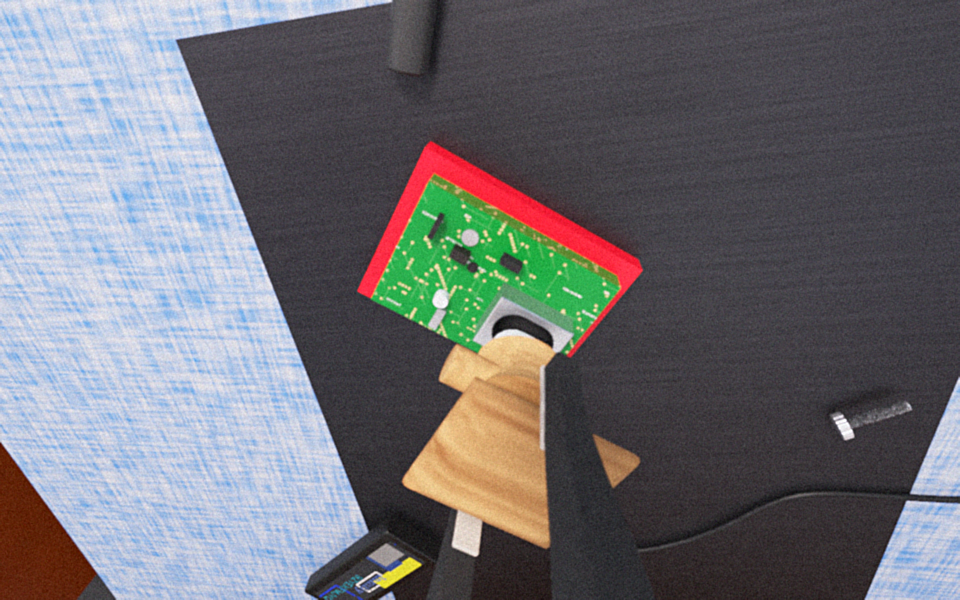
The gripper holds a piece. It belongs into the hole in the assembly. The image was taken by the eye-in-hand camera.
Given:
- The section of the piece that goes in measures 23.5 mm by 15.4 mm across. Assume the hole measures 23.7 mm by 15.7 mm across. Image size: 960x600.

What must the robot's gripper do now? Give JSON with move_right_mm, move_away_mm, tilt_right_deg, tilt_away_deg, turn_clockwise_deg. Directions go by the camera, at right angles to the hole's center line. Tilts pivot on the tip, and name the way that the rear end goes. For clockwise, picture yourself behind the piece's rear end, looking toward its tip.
{"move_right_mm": 0.0, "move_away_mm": 0.0, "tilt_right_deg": 0, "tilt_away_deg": 0, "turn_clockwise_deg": 0}
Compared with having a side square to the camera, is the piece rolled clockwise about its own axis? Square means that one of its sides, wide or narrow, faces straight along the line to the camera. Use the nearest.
Yes
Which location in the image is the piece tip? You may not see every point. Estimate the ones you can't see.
[521, 351]
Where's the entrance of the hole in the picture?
[522, 338]
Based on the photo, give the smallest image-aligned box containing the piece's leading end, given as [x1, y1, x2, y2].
[492, 330, 551, 371]
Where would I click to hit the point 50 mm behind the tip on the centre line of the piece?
[515, 458]
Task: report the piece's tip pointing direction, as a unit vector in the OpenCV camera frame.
[0.11, -0.50, 0.86]
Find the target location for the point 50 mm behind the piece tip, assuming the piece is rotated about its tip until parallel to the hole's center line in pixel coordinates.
[515, 458]
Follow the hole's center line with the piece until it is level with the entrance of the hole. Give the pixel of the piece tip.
[522, 338]
